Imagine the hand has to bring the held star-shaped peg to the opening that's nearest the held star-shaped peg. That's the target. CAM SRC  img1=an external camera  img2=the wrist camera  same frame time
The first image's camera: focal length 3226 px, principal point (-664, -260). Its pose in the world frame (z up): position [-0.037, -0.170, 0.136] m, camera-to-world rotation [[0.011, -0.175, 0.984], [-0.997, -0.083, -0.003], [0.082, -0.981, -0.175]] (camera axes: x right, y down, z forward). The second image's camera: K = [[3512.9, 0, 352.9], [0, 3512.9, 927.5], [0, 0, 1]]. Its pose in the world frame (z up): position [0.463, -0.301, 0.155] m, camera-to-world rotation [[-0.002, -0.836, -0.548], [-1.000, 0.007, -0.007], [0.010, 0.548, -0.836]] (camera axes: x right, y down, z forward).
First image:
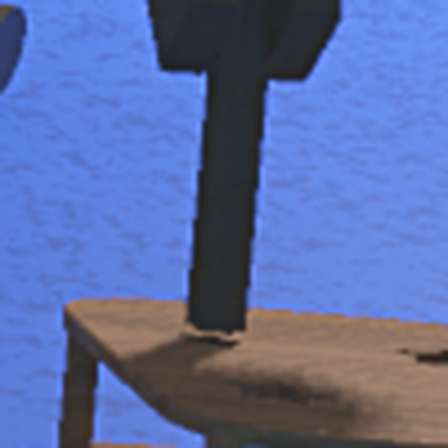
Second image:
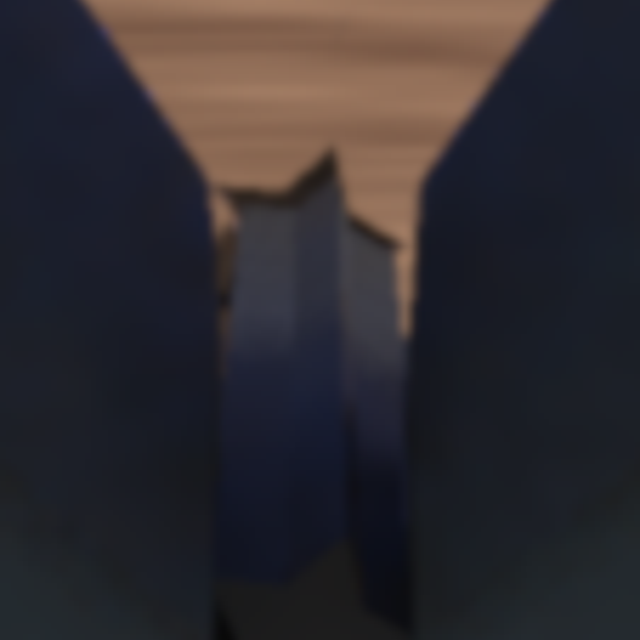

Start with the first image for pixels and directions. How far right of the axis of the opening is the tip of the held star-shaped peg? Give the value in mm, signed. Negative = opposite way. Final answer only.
0.5

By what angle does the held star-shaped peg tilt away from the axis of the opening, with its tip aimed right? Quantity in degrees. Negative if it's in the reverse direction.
0
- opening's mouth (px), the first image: (210, 340)
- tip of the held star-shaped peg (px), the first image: (214, 329)
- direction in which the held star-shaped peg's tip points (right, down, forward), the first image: [-0.08, 1.00, 0.02]
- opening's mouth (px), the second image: (301, 246)
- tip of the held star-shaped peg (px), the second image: (310, 255)
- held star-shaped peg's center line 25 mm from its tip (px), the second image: (309, 391)
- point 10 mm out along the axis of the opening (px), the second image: (301, 295)
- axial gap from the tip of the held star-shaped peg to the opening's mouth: 1.6 mm
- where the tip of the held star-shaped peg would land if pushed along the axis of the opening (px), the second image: (310, 248)
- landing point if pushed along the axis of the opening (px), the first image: (213, 340)

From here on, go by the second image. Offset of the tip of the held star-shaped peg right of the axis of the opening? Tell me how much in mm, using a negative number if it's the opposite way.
0.5
